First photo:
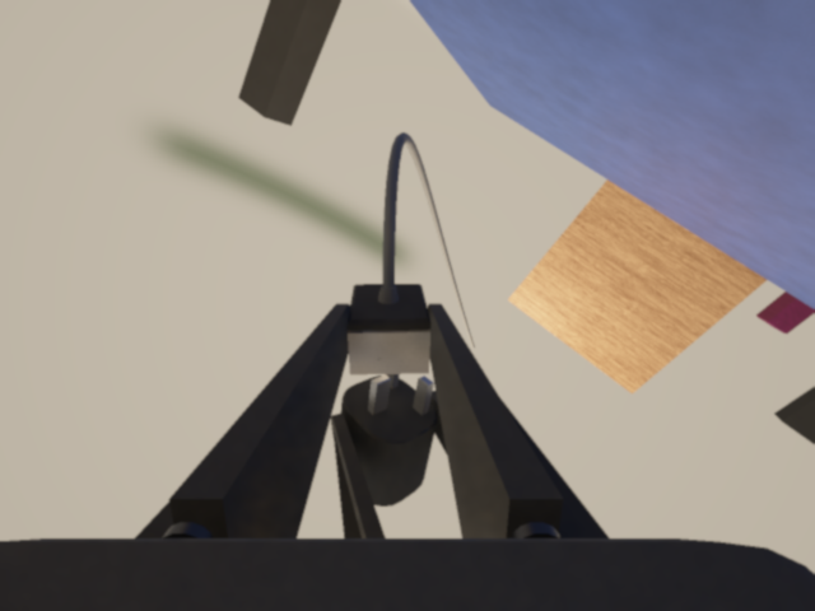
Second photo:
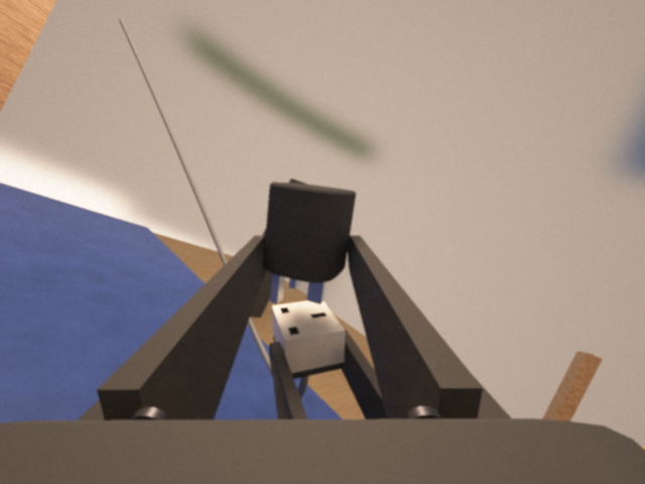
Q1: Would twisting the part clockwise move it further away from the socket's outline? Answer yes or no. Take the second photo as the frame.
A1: Yes

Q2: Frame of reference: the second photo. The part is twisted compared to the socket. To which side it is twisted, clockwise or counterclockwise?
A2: Clockwise

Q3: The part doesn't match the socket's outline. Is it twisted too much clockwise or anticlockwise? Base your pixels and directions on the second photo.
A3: clockwise

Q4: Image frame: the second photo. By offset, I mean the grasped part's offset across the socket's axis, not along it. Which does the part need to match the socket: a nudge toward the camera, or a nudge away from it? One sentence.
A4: It needs a nudge away from the camera.

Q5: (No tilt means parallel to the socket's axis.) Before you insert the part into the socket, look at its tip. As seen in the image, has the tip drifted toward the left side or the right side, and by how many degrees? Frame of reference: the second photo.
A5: The left side, 7 degrees

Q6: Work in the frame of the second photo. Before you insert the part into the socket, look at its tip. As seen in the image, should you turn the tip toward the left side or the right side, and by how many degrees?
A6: The right side, 7 degrees

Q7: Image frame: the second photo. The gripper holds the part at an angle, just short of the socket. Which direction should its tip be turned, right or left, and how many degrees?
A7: Right, 7 degrees

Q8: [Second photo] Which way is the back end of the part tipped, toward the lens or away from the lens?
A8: Away from the lens

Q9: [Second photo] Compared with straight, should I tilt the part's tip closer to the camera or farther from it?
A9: Farther from the camera.

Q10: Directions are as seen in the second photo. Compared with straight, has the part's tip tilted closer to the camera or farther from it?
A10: Closer to the camera.

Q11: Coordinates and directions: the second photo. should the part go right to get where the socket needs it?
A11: yes
